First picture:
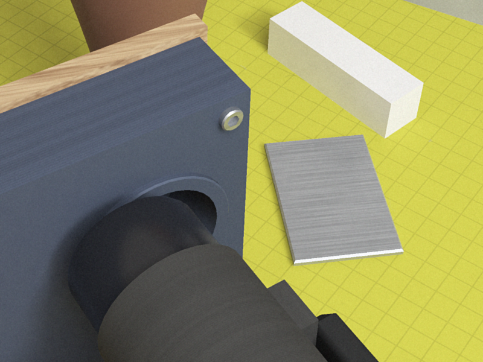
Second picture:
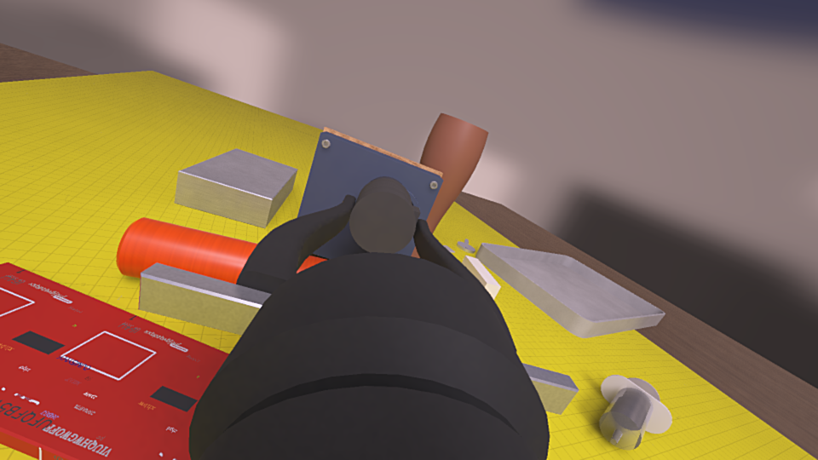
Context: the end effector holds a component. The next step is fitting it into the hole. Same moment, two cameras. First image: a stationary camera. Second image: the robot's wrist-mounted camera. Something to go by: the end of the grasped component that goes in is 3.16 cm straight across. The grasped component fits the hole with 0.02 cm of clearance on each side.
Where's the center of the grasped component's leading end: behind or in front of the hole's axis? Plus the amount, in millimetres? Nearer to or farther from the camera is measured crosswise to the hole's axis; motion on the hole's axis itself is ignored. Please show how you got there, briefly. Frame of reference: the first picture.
The first picture: tip at (130, 249), hole at (158, 243)
The second picture: tip at (385, 198), hole at (393, 213)
Let g be the gap along the axis, d the offset away from the first picture's camera, and s the offset to the right in the first picture
s ≈ -5.7 mm
In the first picture it looks -2.8 mm out along the axis: 0.83 g + 0.56 d + 0.01 s = -2.8
In the second picture it looks -10.2 mm out along the axis: 0.28 g + 0.96 d + 0.03 s = -10.2
Solving: g = 4.7 mm, d = -11.8 mm
Answer: 11.8 mm in front
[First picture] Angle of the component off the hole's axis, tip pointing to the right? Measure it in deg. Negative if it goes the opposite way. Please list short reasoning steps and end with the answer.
Tip at (130, 249)
30 mm back along its center line: (202, 347)
If it were straight, that would be at (203, 347)
The difference has a component of 0.7 px to the left
At about 5.02 px/mm, that's 0.7 / 5.02 = 0.1 mm
Its rear end leans asin(0.1 / 30) = 0° that way
Answer: 0
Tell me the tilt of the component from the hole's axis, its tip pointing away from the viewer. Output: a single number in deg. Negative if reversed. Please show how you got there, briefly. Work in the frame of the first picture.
If it were straight, the component would be seen about 55° from end-on
It's seen about 55° from end-on
Its rear end leans 55 - 55 = 0°
Answer: 0
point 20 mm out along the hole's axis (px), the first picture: (204, 303)
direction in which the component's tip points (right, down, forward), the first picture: [-0.55, -0.62, 0.56]
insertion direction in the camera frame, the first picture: [-0.55, -0.62, 0.56]
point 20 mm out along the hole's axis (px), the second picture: (393, 221)
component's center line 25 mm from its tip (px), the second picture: (384, 208)
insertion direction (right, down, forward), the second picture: [-0.04, -0.37, 0.93]
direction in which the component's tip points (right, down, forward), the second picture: [-0.03, -0.37, 0.93]
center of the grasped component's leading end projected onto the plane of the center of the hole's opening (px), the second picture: (385, 197)
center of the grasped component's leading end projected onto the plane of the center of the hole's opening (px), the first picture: (120, 235)
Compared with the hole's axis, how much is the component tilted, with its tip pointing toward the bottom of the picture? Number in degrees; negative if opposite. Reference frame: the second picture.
0
